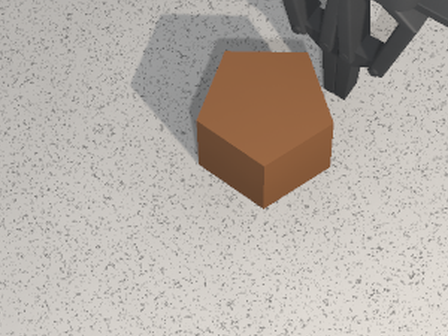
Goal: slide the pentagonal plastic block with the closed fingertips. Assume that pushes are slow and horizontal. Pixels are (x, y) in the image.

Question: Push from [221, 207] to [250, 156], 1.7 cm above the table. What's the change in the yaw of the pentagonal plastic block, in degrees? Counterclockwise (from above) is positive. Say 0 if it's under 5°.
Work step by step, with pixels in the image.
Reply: In the image, it goes mostly up.
The center of mass is at [265, 125]. Projected to the push's height, it's at [265, 130].
The push's line passes through the center of mass.
Pushing up, through the center of mass, slides it with almost no turn.
Answer: 0
